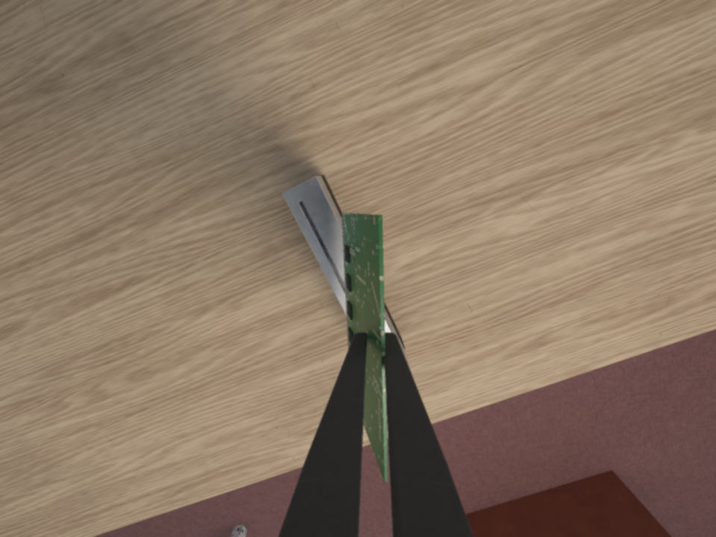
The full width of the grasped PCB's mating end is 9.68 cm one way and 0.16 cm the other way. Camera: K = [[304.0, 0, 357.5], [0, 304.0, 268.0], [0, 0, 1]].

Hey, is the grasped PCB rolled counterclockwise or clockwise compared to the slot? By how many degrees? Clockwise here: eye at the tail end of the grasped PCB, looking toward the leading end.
clockwise, 23 deg
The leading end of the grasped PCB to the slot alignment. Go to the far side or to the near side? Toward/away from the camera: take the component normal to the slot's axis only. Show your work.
Leading end at [347, 304], slot at [340, 280]
Gap along the axis ≈ 14.0 mm
Pushed straight in, it lands at [347, 294]
Its miss has a component of 13.7 px to the far side
Scale that way ≈ 1.63 px/mm
Offset = 13.7 / 1.63 = 8.4 mm
Final answer: near side
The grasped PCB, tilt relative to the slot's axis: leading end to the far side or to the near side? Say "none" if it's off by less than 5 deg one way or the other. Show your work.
Leading end at [347, 304]
50 mm back along its center line: [372, 343]
If it were straight, that would be at [345, 357]
The difference has a component of 13.2 px to the near side
At about 2.33 px/mm, that's 13.2 / 2.33 = 5.7 mm
Its tail end leans asin(5.7 / 50) = 7° that way, so its leading end points to the far side
Final answer: far side
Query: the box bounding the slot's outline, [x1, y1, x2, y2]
[300, 205, 375, 345]
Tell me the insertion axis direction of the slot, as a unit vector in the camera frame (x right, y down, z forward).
[-0.02, -0.29, 0.96]
